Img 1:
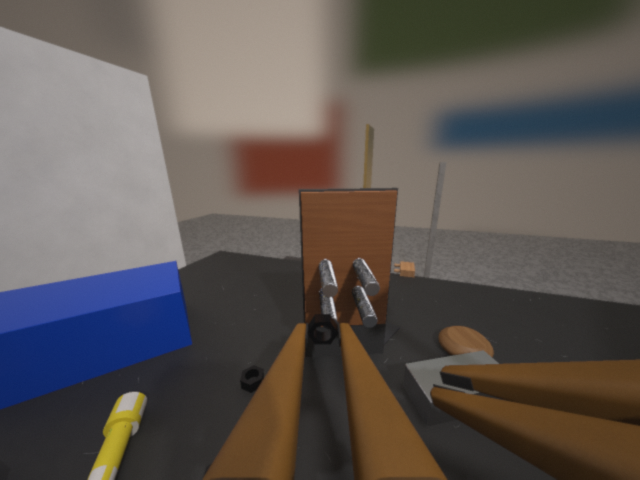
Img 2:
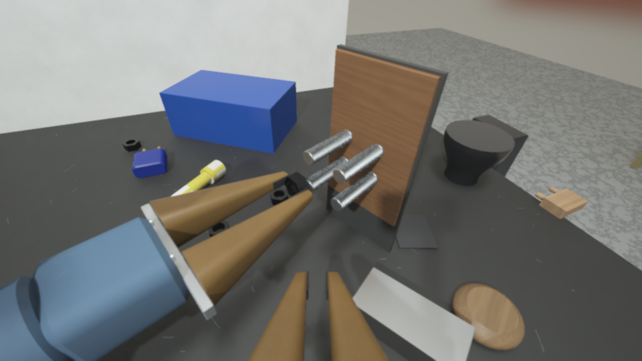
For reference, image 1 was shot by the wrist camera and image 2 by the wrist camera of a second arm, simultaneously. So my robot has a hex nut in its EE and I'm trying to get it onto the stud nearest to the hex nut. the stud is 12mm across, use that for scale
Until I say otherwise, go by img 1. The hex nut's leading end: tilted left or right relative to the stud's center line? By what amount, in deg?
right, 3°
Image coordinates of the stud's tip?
(329,323)
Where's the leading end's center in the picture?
(322,324)
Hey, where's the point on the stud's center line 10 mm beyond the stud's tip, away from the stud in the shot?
(331,332)
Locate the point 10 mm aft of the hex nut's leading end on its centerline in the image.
(322,333)
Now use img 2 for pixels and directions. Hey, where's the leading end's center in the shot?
(301,183)
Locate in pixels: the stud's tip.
(307,186)
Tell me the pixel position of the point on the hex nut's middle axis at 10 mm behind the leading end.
(292,188)
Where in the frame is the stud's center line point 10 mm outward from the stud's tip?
(298,191)
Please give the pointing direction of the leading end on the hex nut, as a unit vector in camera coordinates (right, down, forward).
[0.74, -0.42, 0.52]
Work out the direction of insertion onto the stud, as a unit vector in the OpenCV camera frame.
[0.70, -0.45, 0.55]
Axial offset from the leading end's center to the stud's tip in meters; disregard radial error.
0.0014 m
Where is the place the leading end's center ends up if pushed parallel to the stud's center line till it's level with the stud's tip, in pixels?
(303,182)
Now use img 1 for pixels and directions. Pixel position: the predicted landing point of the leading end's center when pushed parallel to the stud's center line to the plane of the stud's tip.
(322,323)
